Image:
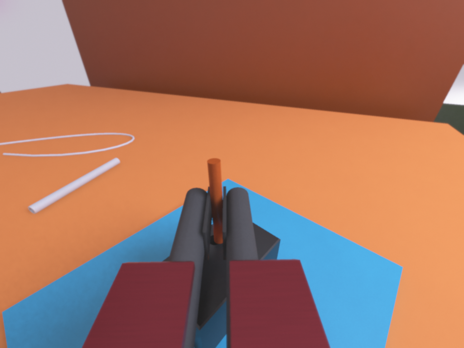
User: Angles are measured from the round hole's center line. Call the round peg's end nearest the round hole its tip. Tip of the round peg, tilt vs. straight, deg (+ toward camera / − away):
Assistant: 3°
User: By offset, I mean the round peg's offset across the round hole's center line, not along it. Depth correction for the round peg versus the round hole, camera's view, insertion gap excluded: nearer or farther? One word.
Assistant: farther
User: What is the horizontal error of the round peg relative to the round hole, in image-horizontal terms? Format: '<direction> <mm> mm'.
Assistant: right 2.4 mm
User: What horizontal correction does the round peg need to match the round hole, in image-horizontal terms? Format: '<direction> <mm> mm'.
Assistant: left 2.4 mm
